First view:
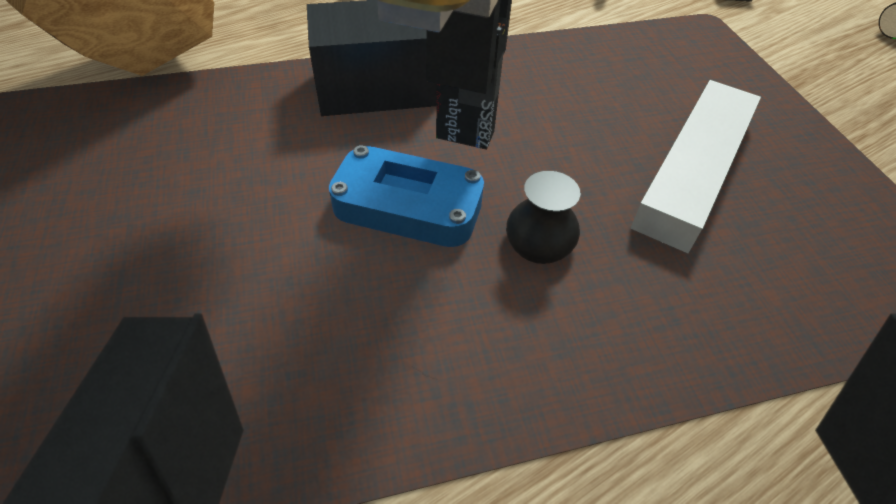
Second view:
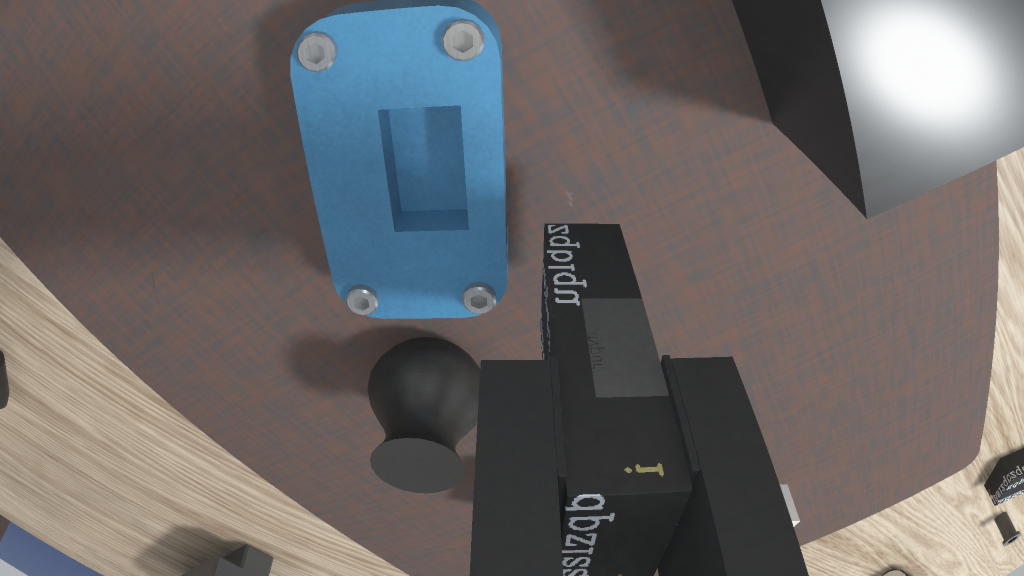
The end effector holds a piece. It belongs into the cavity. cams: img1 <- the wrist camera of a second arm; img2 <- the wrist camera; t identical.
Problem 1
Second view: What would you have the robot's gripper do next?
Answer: Move the piece 27 mm left and 17 mm toward the camera. Then guide it straight in.
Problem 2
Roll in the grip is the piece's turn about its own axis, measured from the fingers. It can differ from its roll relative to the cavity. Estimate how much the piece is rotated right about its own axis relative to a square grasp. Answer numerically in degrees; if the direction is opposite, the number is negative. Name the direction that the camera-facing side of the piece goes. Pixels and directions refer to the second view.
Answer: 0
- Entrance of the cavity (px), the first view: (405, 176)
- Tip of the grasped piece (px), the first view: (465, 135)
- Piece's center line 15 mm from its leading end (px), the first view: (467, 105)
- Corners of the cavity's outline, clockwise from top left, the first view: (384, 160), (437, 172), (427, 194), (373, 181)
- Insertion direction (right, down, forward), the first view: [-0.03, 0.63, 0.77]
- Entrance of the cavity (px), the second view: (425, 172)
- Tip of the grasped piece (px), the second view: (577, 278)
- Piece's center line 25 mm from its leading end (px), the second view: (593, 380)
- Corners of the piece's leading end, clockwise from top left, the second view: (544, 222), (619, 223), (606, 326), (540, 326)
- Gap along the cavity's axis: 6 mm
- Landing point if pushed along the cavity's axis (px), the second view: (574, 258)
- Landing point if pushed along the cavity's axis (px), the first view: (464, 146)
